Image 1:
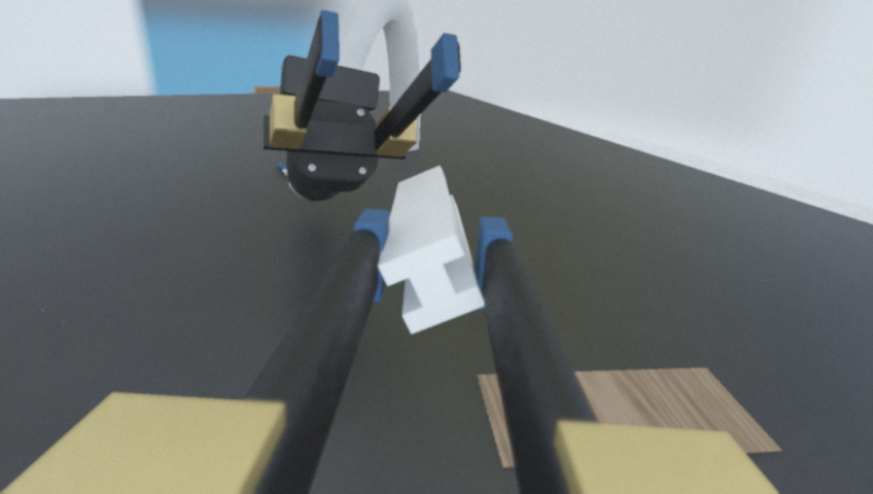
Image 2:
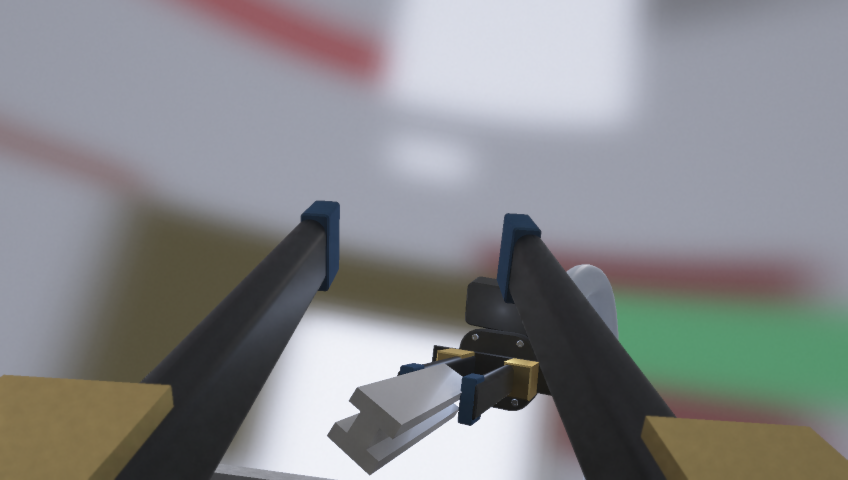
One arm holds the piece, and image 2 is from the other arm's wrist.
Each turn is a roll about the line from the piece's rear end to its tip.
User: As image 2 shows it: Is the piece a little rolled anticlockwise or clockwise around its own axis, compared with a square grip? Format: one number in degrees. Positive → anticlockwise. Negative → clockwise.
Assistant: -26
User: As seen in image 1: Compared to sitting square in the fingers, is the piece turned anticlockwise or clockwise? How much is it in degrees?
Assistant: anticlockwise, 26°
